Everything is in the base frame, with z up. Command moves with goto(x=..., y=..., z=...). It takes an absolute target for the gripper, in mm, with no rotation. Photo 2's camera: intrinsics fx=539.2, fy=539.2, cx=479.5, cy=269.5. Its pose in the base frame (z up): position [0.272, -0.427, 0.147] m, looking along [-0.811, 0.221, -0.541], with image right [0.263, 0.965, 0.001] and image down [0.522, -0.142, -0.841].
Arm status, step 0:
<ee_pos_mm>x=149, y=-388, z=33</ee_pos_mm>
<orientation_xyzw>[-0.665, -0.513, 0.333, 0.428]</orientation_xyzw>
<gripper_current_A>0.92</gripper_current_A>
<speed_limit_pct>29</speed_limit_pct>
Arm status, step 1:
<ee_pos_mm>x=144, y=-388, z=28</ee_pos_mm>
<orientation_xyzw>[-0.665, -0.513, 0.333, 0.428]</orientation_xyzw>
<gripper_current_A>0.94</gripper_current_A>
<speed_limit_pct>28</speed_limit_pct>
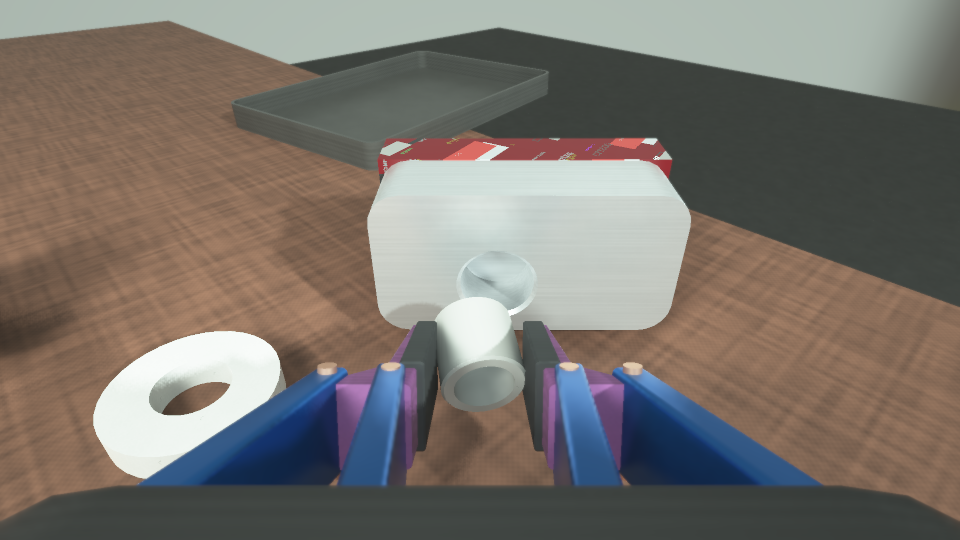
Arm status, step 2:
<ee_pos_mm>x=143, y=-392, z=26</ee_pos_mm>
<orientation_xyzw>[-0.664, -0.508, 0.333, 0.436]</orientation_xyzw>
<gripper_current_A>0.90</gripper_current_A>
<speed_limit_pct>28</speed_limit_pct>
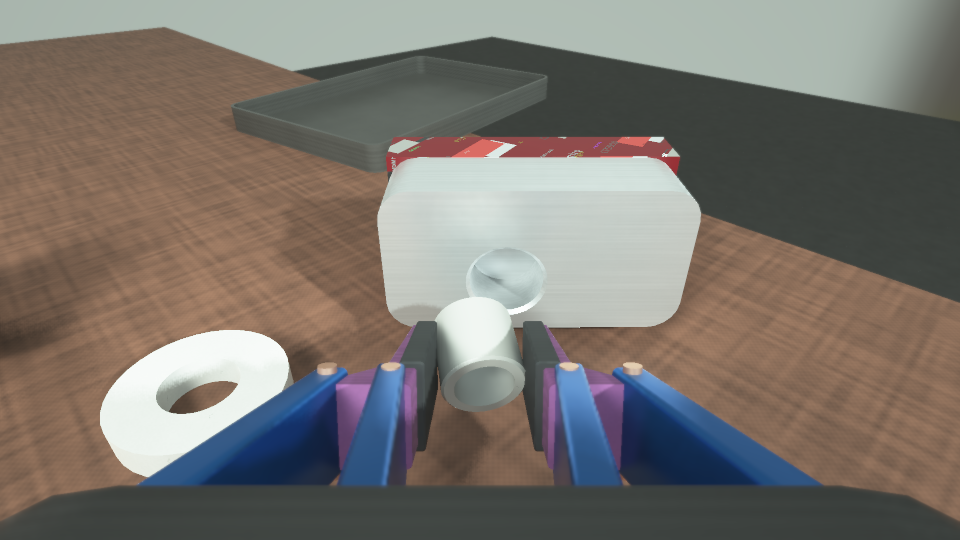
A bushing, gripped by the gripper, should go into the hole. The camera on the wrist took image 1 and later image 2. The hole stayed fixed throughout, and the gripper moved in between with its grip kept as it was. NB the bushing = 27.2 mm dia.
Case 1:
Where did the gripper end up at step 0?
x=149, y=-388, z=33
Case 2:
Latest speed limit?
28%
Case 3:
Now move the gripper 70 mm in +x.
goto(x=213, y=-392, z=26)
